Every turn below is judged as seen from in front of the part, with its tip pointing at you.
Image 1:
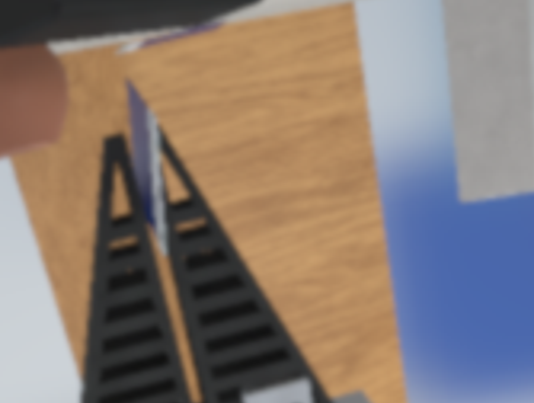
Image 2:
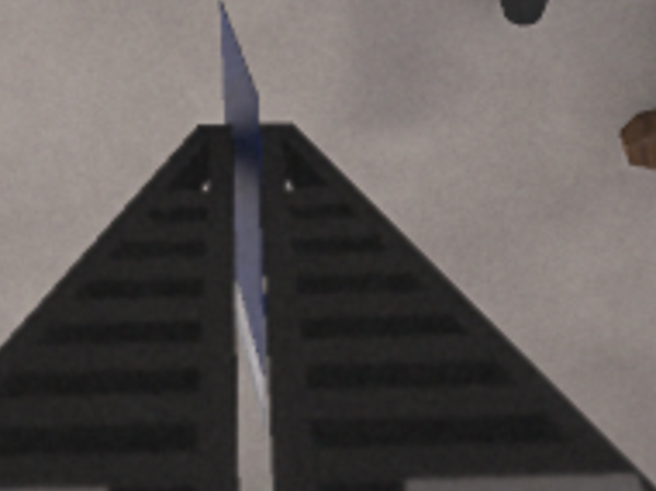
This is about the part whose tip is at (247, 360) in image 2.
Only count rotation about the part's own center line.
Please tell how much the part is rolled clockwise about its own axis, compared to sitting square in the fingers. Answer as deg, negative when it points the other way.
11
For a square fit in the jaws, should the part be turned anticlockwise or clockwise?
anticlockwise
